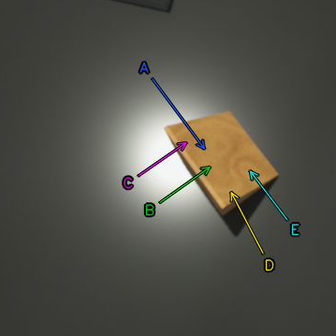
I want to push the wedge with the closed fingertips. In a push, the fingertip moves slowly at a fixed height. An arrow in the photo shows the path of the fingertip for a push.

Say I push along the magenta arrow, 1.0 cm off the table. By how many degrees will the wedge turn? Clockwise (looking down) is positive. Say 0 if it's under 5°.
46

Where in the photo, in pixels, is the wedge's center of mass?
(217, 163)
